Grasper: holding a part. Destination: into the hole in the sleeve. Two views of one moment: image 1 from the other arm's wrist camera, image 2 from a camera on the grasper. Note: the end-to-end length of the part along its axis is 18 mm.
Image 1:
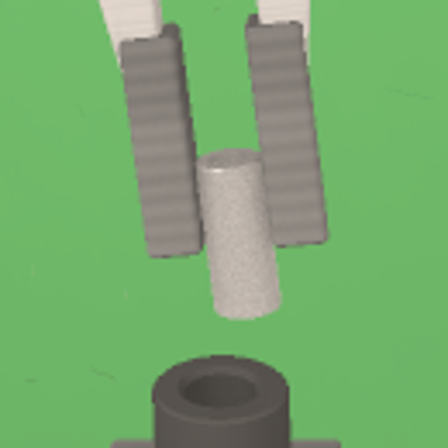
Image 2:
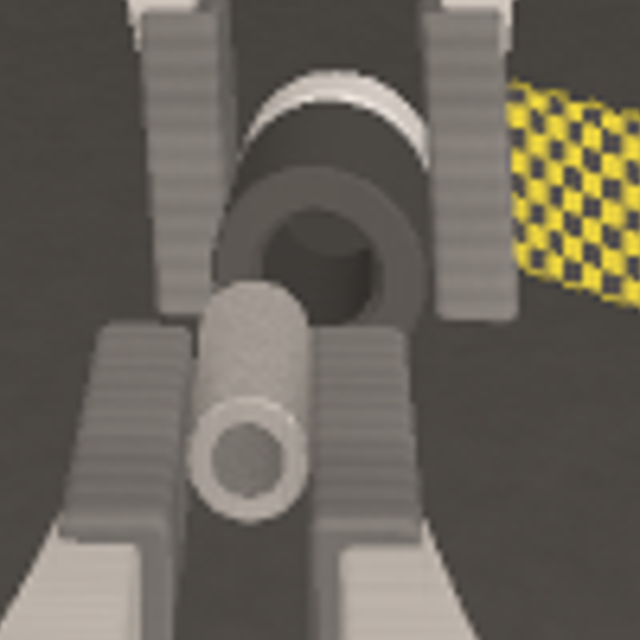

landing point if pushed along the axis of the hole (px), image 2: (270,276)
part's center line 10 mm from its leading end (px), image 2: (251,401)
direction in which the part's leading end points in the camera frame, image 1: [0.13, 0.99, 0.10]
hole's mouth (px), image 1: (220,385)
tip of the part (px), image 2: (254,335)
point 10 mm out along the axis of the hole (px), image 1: (217,306)

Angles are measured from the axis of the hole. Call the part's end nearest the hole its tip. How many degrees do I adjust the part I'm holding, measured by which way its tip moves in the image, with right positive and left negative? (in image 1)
-5°

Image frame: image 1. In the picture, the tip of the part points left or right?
right
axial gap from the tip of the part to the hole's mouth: 10.2 mm
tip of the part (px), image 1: (247,304)
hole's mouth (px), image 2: (317,275)
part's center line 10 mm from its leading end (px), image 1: (237,224)
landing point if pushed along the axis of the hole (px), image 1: (250,385)
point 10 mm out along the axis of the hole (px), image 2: (305,334)

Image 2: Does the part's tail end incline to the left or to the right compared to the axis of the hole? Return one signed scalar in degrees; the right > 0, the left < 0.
5
